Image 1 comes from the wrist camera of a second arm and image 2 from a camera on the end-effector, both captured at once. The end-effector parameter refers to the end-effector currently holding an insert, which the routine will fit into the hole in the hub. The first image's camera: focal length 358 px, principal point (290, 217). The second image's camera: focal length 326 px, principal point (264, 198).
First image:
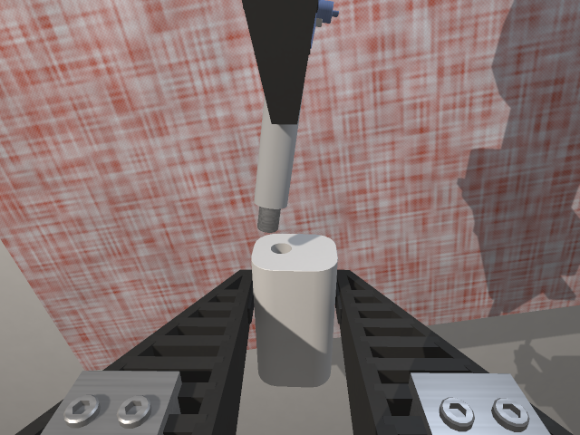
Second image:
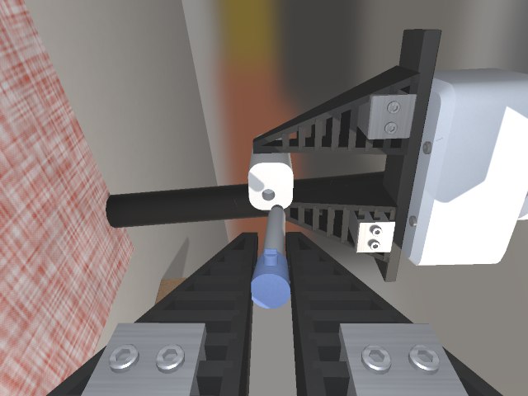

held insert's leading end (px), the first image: (267, 228)
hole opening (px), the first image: (281, 248)
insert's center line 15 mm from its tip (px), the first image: (274, 172)
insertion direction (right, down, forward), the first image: [0.01, 0.90, 0.43]
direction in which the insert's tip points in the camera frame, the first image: [-0.13, 0.91, 0.38]
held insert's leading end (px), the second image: (277, 210)
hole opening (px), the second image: (268, 194)
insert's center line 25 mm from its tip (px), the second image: (274, 237)
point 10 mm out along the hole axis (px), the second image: (268, 206)
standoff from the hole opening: 8 mm
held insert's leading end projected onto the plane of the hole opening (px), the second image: (277, 201)
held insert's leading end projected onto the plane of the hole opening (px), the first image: (268, 255)

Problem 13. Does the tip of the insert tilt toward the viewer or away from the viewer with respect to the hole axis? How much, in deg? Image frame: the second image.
away, 8 deg

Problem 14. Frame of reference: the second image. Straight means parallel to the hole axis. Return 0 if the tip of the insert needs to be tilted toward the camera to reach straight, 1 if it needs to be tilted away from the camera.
0

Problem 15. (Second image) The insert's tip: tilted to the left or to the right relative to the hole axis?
right

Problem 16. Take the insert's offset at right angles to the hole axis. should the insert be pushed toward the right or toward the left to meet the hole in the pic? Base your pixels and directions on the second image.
toward the left

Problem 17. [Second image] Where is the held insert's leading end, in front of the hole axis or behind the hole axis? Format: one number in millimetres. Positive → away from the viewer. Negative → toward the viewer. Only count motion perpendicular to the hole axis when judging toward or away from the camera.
3

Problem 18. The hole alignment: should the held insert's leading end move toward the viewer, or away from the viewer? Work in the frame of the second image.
toward

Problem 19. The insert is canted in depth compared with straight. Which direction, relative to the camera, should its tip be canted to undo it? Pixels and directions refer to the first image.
Away from the camera

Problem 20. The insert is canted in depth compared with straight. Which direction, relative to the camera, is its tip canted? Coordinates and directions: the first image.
Toward the camera
